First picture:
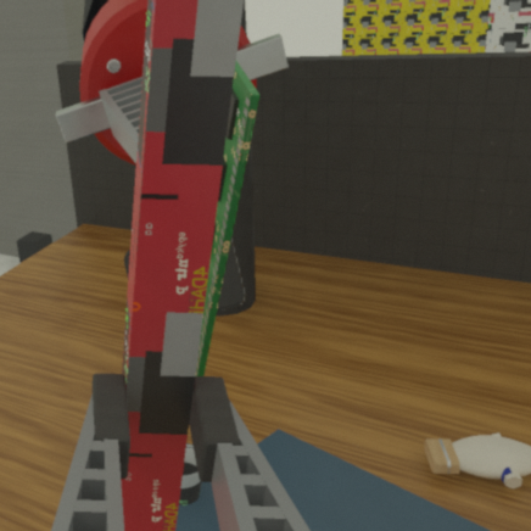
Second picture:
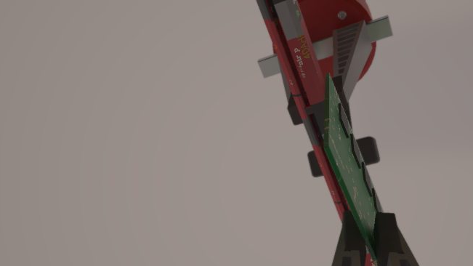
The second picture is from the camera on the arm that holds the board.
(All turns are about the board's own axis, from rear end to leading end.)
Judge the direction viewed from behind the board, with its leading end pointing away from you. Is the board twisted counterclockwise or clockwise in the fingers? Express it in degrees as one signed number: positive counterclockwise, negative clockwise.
24

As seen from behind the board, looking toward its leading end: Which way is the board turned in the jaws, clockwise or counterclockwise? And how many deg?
Counterclockwise, 24°
